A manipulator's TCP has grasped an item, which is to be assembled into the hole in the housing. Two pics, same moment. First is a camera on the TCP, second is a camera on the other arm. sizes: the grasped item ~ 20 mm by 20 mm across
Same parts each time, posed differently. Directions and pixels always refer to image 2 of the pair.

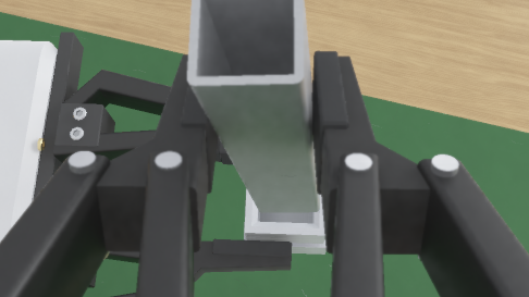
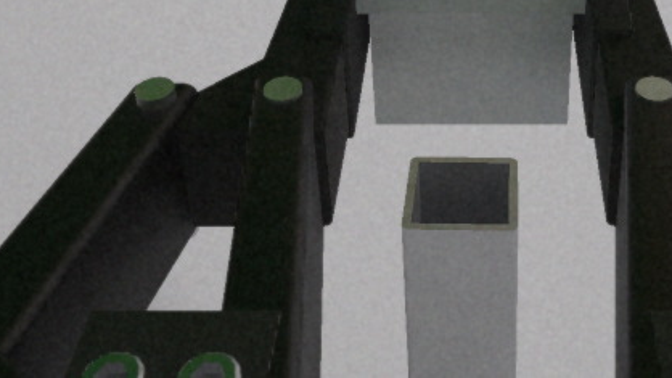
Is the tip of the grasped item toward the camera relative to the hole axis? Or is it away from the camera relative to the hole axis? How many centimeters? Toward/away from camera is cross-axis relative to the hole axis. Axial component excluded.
Away, 0.09 cm

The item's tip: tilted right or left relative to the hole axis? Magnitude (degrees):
0 degrees

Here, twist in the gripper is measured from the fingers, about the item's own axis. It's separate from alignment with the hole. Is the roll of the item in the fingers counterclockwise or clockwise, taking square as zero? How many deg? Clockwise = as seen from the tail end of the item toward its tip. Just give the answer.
0 degrees

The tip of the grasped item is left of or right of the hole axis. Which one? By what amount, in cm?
Left, 0.19 cm

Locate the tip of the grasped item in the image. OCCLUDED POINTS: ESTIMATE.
(462, 191)

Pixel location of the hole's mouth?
(472, 67)

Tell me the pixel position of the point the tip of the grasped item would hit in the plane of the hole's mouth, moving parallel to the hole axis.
(460, 64)

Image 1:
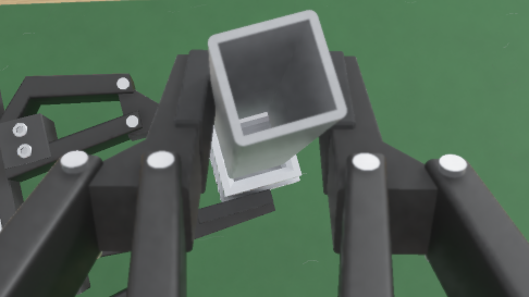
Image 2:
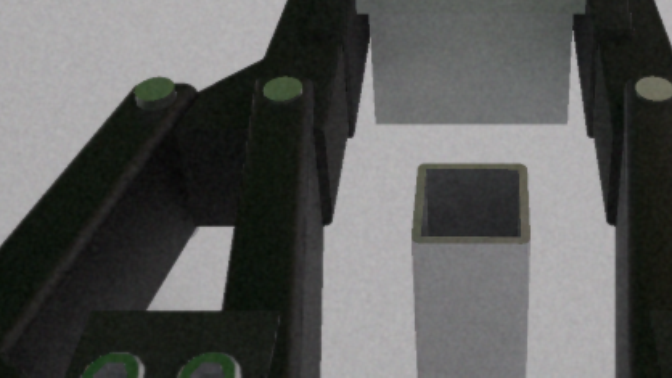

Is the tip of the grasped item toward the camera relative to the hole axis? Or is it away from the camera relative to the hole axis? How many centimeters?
Toward, 0.28 cm

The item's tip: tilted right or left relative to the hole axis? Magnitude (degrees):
0 degrees

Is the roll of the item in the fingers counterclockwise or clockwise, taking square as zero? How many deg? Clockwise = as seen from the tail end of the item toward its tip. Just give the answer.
Counterclockwise, 17 degrees

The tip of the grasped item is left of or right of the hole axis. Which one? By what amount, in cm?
Left, 0.02 cm

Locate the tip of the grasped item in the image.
(471, 201)

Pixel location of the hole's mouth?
(472, 67)

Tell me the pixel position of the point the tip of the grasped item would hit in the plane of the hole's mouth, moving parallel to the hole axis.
(471, 77)

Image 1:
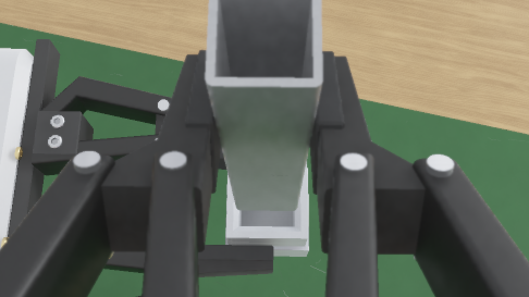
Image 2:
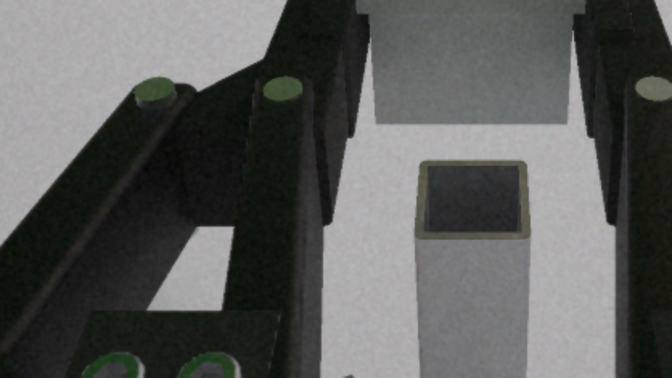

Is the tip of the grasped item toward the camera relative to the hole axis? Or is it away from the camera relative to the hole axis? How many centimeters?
0.00 cm

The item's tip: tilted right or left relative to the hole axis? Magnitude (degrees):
0 degrees

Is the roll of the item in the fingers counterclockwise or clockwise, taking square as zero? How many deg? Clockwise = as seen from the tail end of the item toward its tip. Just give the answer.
0 degrees

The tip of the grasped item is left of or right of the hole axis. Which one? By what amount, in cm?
0.00 cm

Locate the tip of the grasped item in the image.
(472, 198)

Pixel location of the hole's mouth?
(472, 67)

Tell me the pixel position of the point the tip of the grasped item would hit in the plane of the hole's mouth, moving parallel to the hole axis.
(472, 67)
